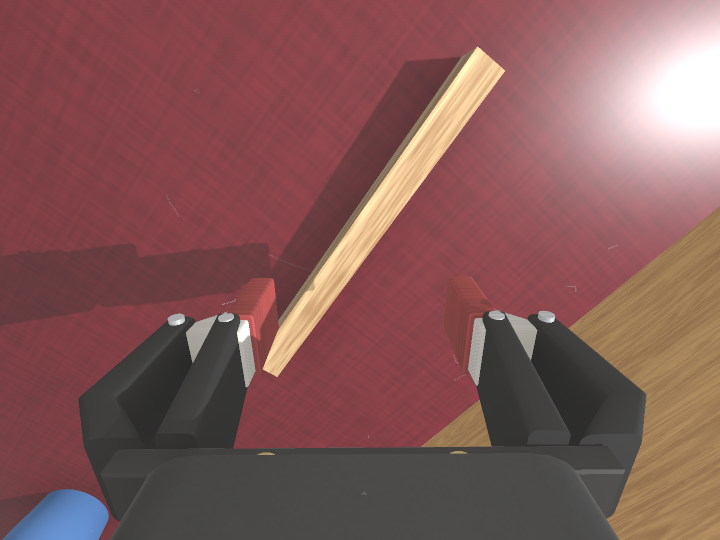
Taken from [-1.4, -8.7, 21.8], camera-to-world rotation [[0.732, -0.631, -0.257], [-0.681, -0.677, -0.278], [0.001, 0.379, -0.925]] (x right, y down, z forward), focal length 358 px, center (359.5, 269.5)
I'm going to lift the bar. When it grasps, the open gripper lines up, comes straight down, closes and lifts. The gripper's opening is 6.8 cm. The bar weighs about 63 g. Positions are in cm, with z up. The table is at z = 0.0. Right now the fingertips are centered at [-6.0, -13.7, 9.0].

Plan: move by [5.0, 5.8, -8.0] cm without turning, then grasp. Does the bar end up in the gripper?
No.
